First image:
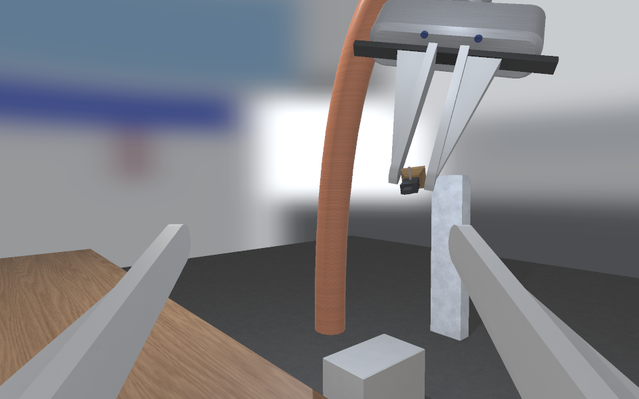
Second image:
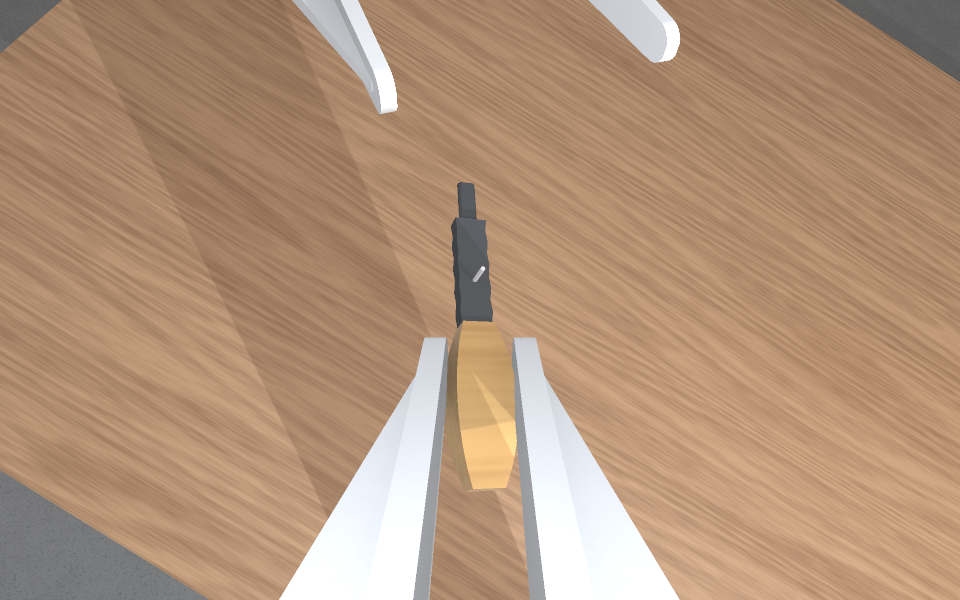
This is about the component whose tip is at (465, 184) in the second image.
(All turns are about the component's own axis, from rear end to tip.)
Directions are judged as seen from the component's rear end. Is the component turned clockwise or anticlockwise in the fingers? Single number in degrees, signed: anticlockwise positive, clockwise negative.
-17
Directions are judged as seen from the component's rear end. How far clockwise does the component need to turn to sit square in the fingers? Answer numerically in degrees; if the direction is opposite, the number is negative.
-17
